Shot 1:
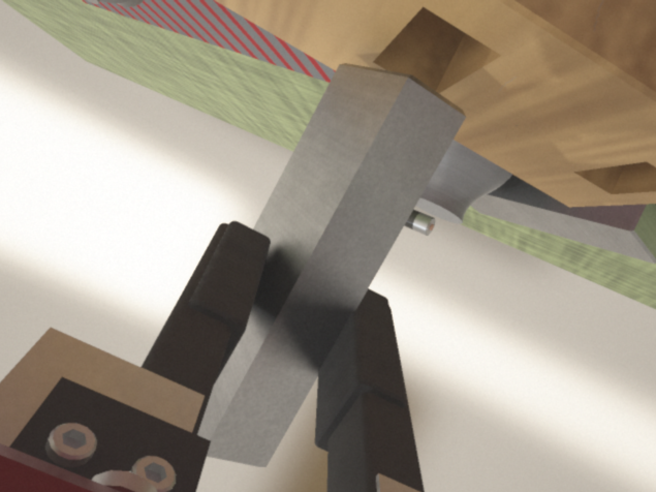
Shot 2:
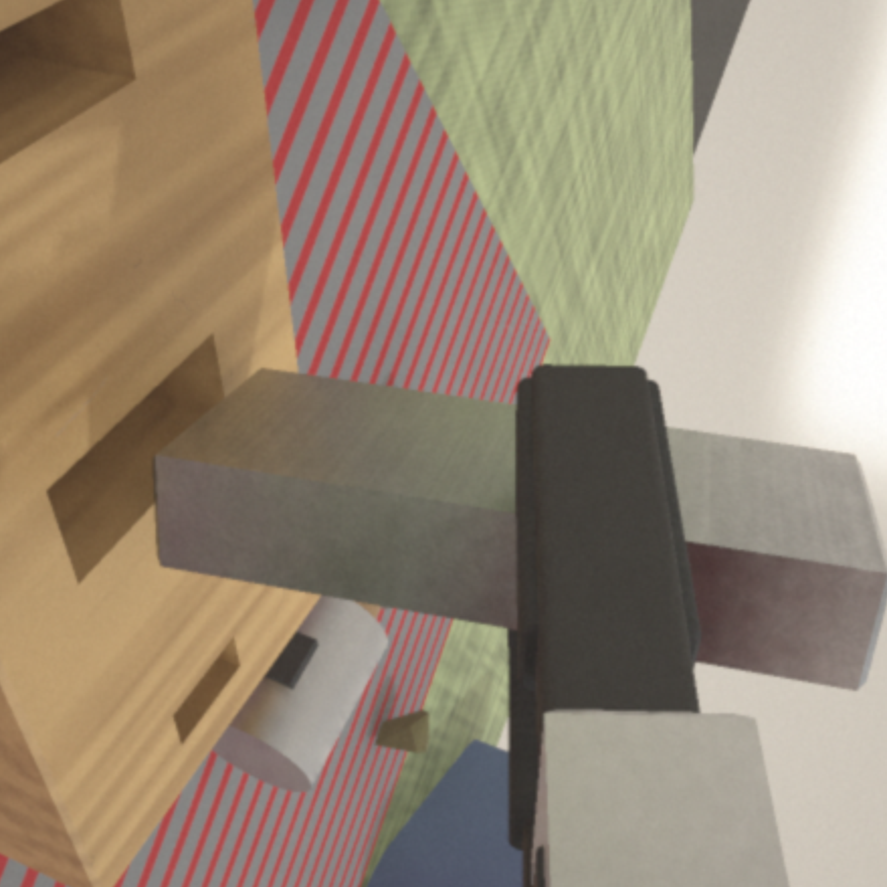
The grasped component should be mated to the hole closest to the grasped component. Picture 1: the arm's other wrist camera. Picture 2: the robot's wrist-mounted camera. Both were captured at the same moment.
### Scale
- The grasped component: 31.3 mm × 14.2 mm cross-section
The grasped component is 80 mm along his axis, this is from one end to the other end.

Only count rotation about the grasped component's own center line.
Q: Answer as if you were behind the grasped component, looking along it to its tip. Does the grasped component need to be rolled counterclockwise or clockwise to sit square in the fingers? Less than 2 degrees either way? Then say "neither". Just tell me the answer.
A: counterclockwise
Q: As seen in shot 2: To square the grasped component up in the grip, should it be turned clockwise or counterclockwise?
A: counterclockwise
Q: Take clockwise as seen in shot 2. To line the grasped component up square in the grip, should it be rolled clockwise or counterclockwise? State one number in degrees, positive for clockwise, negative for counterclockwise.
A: -18
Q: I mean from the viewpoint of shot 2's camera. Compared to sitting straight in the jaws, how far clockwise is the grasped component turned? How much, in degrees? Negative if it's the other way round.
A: +18
